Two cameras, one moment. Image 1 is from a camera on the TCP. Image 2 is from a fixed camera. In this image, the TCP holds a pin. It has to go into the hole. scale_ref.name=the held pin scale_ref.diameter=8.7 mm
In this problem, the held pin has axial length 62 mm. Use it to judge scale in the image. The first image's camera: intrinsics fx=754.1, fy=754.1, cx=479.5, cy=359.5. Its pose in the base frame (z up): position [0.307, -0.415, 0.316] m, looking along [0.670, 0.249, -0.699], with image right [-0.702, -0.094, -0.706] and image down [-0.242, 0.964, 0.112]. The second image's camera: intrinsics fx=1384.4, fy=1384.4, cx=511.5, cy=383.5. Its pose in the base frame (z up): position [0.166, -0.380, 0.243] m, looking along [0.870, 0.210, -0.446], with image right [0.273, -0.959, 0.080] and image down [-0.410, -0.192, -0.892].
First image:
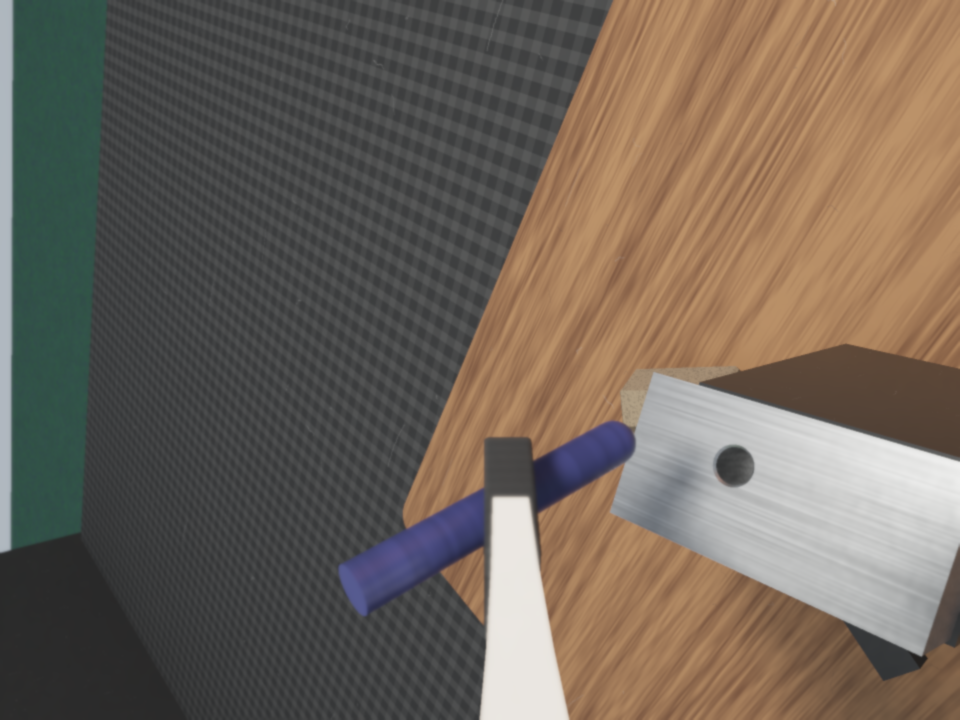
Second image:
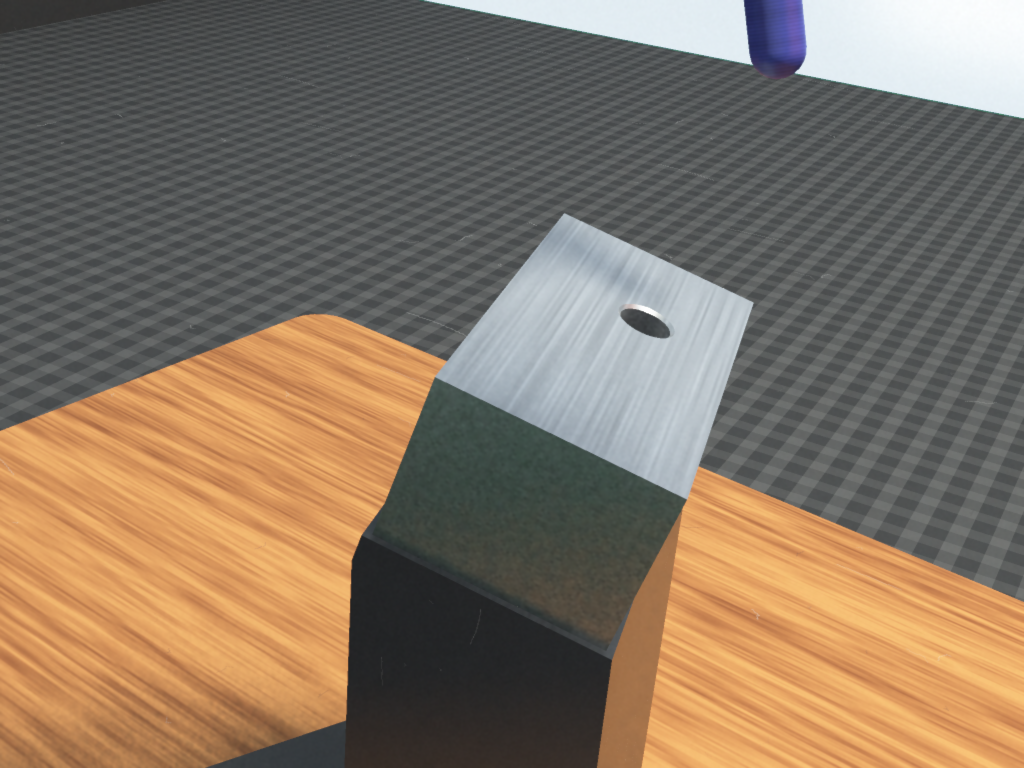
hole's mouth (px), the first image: (733, 465)
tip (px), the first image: (628, 434)
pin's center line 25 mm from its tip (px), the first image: (533, 488)
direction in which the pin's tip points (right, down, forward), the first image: [0.79, -0.34, 0.51]
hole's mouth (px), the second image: (646, 320)
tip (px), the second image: (780, 78)
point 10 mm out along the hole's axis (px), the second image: (670, 271)
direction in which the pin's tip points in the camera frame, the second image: [0.15, 0.96, 0.25]
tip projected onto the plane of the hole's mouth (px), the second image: (663, 319)
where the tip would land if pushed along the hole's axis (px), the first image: (723, 451)
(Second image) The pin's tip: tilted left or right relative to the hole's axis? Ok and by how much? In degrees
32.1 degrees right
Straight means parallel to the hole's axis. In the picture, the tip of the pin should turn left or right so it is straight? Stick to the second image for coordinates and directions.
left
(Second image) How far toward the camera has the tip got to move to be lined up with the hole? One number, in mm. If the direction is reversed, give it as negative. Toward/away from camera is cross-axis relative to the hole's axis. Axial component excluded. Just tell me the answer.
3
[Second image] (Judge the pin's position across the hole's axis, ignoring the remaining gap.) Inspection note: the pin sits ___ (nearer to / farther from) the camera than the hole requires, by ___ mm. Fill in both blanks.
Farther from, 3 mm
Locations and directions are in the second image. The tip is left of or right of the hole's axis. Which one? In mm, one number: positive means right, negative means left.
3
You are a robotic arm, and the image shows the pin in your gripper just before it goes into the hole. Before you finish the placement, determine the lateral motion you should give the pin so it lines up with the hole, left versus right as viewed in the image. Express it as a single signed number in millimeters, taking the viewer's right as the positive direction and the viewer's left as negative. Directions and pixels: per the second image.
-3 mm
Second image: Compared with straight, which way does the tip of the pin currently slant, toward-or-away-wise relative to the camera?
Toward the camera
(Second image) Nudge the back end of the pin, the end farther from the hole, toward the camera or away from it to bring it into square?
Toward the camera
